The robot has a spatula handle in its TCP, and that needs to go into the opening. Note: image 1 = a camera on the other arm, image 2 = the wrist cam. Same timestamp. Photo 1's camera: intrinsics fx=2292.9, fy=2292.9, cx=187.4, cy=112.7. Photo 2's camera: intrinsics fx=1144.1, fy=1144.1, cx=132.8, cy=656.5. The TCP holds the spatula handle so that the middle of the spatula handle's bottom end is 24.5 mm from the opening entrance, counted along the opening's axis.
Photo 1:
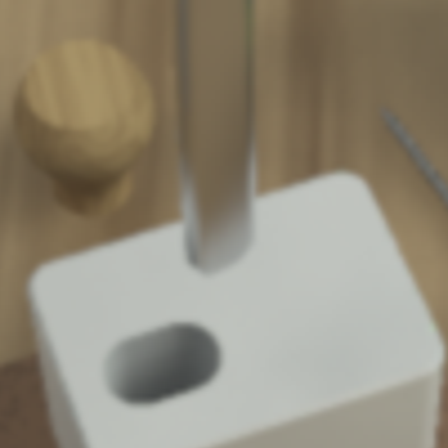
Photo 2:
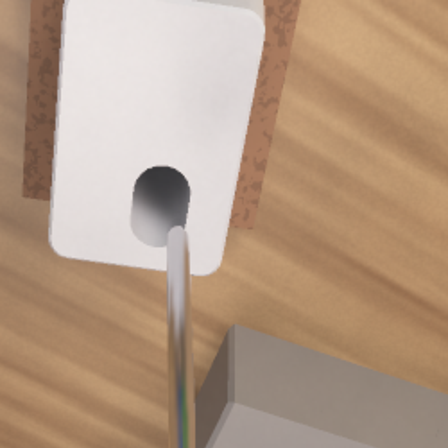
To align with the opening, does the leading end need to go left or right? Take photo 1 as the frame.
Left
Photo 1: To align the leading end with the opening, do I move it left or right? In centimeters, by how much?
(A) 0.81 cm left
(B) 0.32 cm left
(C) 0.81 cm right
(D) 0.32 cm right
A
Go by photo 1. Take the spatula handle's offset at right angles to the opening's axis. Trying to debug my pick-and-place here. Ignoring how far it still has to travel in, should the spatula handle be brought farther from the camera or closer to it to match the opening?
Farther
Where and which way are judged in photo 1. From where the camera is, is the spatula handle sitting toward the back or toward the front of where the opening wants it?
front
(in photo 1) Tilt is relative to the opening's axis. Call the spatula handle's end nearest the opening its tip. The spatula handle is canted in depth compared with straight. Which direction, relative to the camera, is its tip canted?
Away from the camera
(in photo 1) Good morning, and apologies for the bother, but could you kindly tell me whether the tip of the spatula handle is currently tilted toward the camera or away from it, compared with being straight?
Away
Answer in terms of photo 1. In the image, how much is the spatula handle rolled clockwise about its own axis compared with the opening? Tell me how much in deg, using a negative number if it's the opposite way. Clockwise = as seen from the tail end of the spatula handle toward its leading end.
-8
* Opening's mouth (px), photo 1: x=162, y=363
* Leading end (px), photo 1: x=221, y=262
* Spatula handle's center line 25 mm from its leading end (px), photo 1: x=217, y=150
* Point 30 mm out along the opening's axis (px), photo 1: x=150, y=237
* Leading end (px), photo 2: x=177, y=240
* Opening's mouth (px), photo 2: x=159, y=207
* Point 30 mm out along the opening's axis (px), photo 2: x=151, y=298
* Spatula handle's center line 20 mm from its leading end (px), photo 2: x=178, y=310
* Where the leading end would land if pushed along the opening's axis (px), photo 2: x=181, y=169
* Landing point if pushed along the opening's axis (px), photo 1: x=226, y=363
